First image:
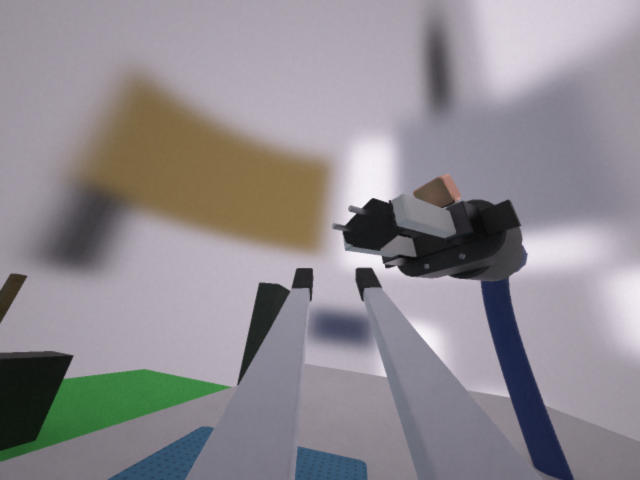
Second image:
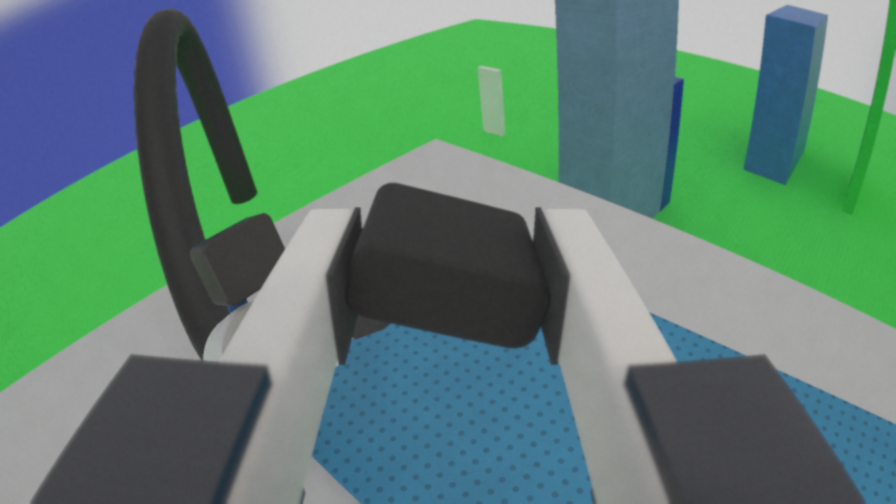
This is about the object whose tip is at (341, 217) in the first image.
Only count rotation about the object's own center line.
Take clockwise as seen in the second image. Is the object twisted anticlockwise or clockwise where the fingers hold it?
clockwise
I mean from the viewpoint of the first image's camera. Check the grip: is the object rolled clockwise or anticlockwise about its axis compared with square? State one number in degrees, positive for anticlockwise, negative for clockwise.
+15
